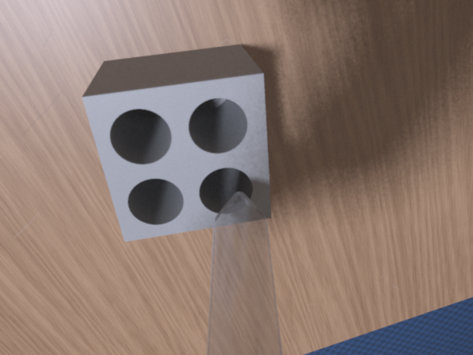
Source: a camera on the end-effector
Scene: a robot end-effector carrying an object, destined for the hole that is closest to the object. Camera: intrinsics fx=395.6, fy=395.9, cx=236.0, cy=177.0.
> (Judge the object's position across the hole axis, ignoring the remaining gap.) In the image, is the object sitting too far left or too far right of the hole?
Right
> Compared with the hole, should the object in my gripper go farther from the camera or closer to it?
It should go closer to the camera.
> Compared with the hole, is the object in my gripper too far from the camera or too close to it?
It's too far from the camera.
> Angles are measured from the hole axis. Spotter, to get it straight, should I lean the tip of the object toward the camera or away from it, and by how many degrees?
Away from the camera, 3°
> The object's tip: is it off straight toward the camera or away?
Toward, by 3°.
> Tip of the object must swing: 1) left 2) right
1
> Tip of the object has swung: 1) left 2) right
2
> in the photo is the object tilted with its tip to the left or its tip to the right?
right
